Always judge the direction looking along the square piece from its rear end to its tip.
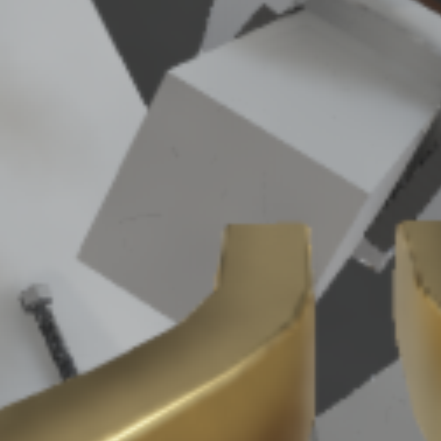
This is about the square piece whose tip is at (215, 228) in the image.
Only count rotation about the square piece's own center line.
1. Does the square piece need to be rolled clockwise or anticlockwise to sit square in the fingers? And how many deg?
anticlockwise, 9 degrees
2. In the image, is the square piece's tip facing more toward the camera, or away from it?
toward
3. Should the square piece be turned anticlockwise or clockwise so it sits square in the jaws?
anticlockwise
